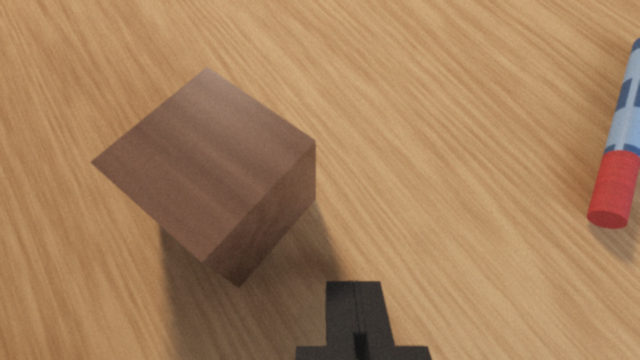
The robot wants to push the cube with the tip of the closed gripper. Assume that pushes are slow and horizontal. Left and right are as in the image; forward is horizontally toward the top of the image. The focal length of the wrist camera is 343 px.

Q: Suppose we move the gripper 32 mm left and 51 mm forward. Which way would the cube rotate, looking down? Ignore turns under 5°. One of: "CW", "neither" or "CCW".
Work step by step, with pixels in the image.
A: The push goes from (352, 293) to (286, 187).
In the image, it goes mostly up.
The center of mass is at (224, 183). Projected to the push's height, it's at (232, 198).
The push's line passes right of the center of mass.
Pushing up, right of the center of mass, turns it counterclockwise.
Answer: CCW

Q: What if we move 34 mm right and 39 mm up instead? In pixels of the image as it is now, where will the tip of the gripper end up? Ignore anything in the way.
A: (461, 279)

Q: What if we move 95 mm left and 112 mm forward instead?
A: (181, 92)
